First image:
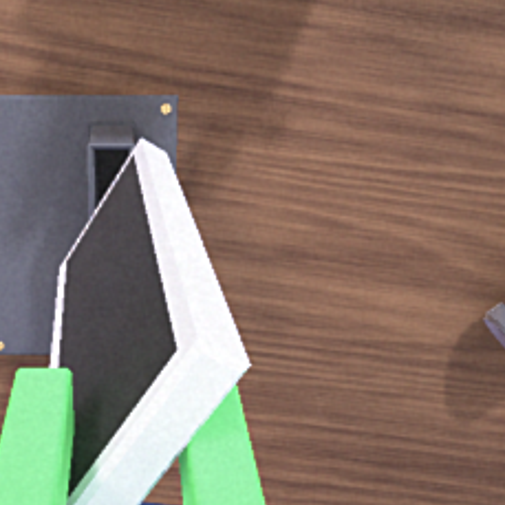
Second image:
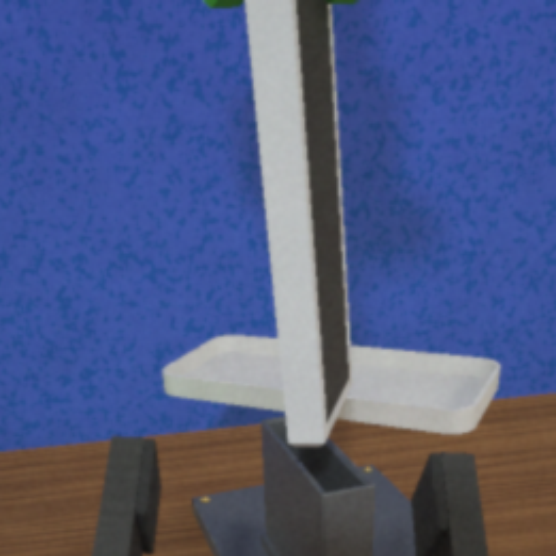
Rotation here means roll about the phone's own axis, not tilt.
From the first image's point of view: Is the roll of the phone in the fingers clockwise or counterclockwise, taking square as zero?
Clockwise

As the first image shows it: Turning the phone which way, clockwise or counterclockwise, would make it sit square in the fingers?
Counterclockwise

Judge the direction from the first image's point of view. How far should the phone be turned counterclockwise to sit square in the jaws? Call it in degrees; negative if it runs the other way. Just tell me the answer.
31
